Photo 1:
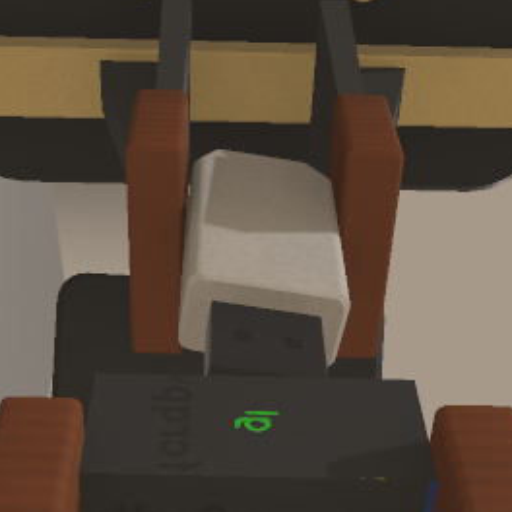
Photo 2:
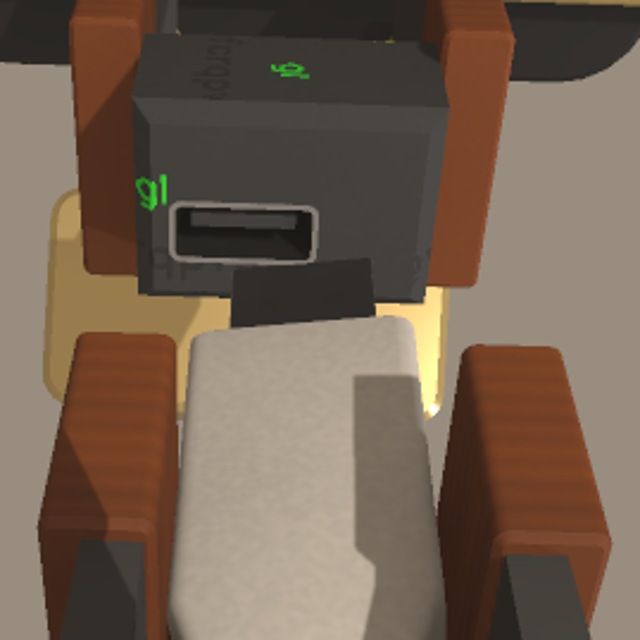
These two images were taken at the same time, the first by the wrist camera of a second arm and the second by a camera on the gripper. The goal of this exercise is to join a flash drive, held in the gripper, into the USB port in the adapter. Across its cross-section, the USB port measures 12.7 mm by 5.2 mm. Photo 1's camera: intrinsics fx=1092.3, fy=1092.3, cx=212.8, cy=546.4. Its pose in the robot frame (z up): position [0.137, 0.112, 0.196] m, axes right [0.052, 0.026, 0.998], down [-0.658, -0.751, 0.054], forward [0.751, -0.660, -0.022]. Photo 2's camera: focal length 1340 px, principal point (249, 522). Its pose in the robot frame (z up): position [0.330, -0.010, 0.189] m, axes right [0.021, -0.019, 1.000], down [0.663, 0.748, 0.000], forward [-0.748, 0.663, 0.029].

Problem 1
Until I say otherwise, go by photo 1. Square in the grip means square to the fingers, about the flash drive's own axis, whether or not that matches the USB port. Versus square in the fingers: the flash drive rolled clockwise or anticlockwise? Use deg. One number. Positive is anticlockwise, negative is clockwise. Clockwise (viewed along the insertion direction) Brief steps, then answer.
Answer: Across its leading end, its midline runs from (206, 381) to (324, 398)
Square in the fingers, that would run from (205, 388) to (325, 391)
So it's rolled about 8° anticlockwise
Final answer: 8
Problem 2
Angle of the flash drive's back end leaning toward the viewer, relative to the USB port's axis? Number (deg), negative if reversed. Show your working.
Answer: Leading end at (265, 390)
30 mm back along its center line: (259, 244)
If it were straight, that would be at (259, 252)
The difference has a component of 8.4 px toward the viewer
At about 7.75 px/mm, that's 8.4 / 7.75 = 1.1 mm
Its back end leans asin(1.1 / 30) = 2° that way, so its leading end points away from the viewer
Final answer: 2
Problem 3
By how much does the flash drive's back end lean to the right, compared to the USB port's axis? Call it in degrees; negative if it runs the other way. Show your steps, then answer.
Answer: Leading end at (265, 390)
30 mm back along its center line: (259, 244)
If it were straight, that would be at (259, 252)
The difference has a component of 0.5 px to the right
At about 8.32 px/mm, that's 0.5 / 8.32 = 0.1 mm
Its back end leans asin(0.1 / 30) = 0° that way
Final answer: 0
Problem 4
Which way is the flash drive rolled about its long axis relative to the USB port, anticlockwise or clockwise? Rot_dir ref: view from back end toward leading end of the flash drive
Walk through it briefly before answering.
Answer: Across its leading end, its midline runs from (206, 381) to (324, 398)
Matched to the USB port, that would run from (205, 388) to (325, 391)
So it's rolled about 8° anticlockwise
Final answer: Anticlockwise
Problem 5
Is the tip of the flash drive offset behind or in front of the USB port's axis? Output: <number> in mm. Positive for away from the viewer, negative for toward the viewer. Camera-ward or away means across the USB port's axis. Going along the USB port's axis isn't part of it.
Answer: 0.8
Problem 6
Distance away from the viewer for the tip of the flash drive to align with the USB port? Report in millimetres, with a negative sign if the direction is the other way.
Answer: -0.8
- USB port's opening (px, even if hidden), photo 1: (209, 438)
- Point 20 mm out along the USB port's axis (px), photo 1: (212, 329)
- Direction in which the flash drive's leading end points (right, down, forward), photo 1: [-0.01, 0.69, -0.73]
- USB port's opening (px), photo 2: (243, 233)
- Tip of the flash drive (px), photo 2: (303, 284)
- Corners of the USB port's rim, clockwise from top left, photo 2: (174, 206), (313, 210), (310, 260), (175, 256)
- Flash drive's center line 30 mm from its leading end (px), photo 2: (307, 522)
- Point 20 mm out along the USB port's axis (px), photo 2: (237, 357)
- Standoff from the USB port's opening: 9.3 mm
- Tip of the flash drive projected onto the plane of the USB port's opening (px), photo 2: (302, 230)
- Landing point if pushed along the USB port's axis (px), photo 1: (268, 444)
